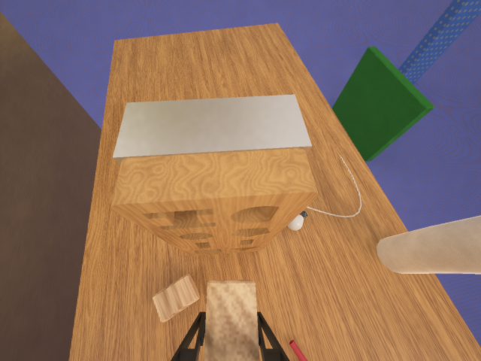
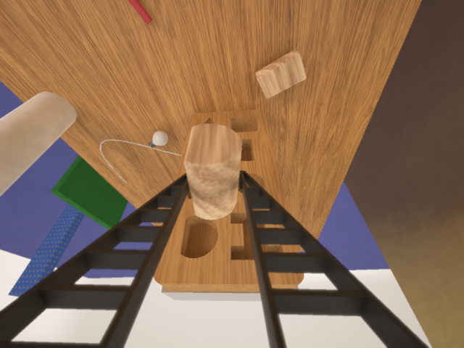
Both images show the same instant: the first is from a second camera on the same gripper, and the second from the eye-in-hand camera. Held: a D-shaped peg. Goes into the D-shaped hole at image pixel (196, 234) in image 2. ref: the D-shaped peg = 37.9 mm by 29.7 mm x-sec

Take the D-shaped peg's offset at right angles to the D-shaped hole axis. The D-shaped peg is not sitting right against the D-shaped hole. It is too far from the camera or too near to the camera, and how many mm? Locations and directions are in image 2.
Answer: Too far from the camera, by 5.0 mm.
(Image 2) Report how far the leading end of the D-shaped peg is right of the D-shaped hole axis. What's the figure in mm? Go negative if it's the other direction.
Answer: 21.3
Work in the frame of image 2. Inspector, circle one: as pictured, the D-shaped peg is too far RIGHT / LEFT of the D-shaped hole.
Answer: Right
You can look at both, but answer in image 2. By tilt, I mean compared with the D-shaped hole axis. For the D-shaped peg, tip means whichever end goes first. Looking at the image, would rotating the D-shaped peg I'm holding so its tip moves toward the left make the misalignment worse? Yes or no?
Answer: Yes
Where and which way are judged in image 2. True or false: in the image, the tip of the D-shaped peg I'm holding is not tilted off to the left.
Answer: False
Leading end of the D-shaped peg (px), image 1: (236, 280)
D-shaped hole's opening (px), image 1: (257, 215)
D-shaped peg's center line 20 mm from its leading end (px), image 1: (236, 317)
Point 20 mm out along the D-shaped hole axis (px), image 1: (262, 245)
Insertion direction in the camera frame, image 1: [-0.07, -0.88, 0.47]
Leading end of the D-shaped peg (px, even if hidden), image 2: (212, 198)
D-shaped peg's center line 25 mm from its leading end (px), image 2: (210, 176)
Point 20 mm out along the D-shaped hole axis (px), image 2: (191, 224)
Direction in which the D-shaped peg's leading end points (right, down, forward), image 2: [0.01, 0.68, 0.74]
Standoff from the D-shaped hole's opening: 38.9 mm
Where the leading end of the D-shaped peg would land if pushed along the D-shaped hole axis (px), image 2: (217, 221)
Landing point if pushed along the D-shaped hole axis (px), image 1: (231, 222)
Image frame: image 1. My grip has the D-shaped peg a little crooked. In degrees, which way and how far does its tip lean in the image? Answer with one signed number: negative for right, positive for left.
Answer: -4.1°
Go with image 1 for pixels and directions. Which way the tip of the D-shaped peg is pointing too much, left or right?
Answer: It points too much to the right.
